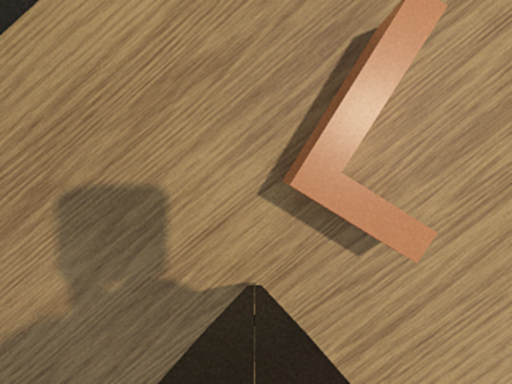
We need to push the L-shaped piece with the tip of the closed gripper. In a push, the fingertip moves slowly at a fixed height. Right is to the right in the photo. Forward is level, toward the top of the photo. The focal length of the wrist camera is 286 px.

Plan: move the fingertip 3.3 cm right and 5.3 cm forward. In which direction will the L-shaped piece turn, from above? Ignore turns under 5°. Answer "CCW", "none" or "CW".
none

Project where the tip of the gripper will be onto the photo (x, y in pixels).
(324, 183)

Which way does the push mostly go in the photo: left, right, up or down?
up

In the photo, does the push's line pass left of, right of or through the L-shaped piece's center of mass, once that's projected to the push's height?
Through it

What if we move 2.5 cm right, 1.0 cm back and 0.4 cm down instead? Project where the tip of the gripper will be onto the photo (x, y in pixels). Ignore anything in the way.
(303, 308)

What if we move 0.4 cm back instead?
(254, 301)
